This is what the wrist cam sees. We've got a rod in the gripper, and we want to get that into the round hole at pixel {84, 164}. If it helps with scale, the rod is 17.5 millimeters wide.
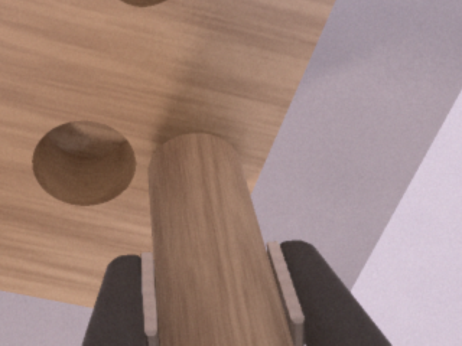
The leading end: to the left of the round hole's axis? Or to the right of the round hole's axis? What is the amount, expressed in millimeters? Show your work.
Leading end at [194, 172], round hole at [84, 164]
Gap along the axis ≈ 1.7 mm
Pushed straight in, it lands at [193, 166]
Its miss has a component of 109.2 px to the right
Scale that way ≈ 5.32 px/mm
Offset = 109.2 / 5.32 = 20.5 mm
=> Right, 20.5 mm

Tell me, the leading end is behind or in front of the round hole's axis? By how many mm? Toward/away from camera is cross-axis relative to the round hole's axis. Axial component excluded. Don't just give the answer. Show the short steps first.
Leading end at [194, 172], round hole at [84, 164]
Gap along the axis ≈ 1.7 mm
Pushed straight in, it lands at [193, 166]
Its miss has a component of 6.9 px away from the viewer
Scale that way ≈ 4.36 px/mm
Offset = 6.9 / 4.36 = 1.6 mm
=> Behind, 1.6 mm

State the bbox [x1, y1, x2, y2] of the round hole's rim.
[32, 121, 135, 205]

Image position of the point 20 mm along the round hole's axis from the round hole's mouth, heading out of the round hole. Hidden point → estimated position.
[78, 244]
